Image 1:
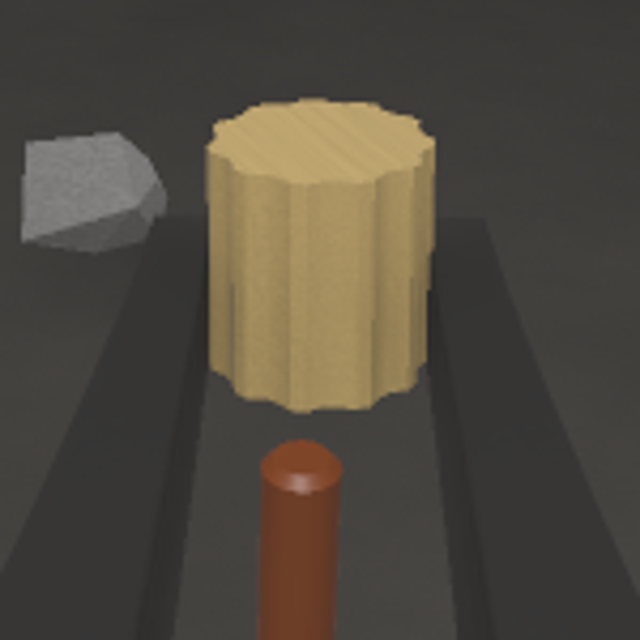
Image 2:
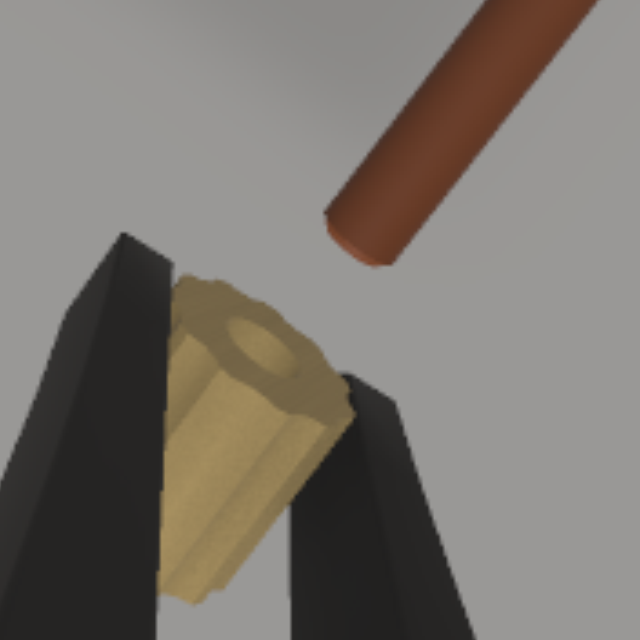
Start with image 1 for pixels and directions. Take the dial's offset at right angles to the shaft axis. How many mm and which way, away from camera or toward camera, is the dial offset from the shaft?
1.4 mm toward the camera.

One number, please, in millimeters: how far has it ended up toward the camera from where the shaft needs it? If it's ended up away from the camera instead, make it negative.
+1.4 mm

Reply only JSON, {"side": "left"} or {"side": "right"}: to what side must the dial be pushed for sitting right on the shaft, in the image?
{"side": "left"}

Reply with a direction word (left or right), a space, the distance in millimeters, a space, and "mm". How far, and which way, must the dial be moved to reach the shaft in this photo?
left 1.1 mm

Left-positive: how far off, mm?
-1.1 mm
